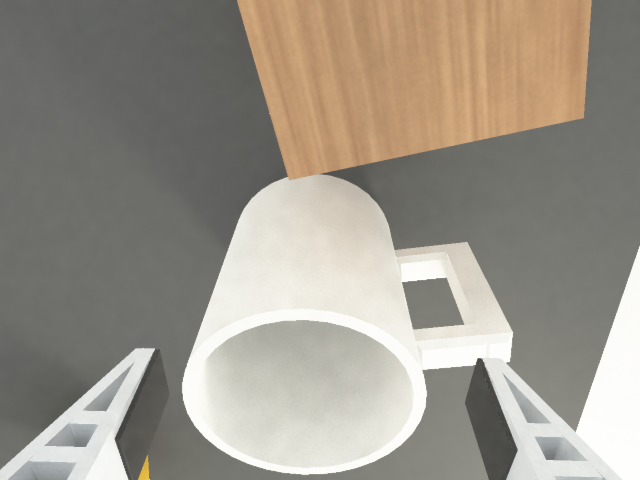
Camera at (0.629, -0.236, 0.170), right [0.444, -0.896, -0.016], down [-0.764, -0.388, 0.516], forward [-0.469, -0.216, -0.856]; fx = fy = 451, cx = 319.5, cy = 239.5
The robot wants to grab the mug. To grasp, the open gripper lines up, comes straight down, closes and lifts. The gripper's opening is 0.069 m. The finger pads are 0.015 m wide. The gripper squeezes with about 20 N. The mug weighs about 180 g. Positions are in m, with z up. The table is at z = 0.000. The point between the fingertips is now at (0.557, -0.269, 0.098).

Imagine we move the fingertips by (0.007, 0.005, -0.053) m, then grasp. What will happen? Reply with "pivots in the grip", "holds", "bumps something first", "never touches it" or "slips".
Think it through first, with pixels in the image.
Open fingertips: (209, 226) and (426, 231)
Their height above the table: 0.045 m
Way in: clear.
The fingers overlap it by 0.039 m from their tips.
They meet a corner or a slope.
That's too steep for friction to hold.
Answer: slips

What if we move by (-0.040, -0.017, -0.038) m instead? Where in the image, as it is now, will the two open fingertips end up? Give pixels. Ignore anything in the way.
(214, 375) and (412, 381)

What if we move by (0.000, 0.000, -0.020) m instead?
(188, 313) and (449, 320)

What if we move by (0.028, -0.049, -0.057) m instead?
(388, 233) and (598, 238)

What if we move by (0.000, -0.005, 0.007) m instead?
(178, 406) and (499, 415)

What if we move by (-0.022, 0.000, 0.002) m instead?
(136, 436) and (417, 444)

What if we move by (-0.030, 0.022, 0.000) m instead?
(43, 418) and (323, 425)

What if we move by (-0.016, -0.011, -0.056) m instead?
(232, 289) and (427, 294)
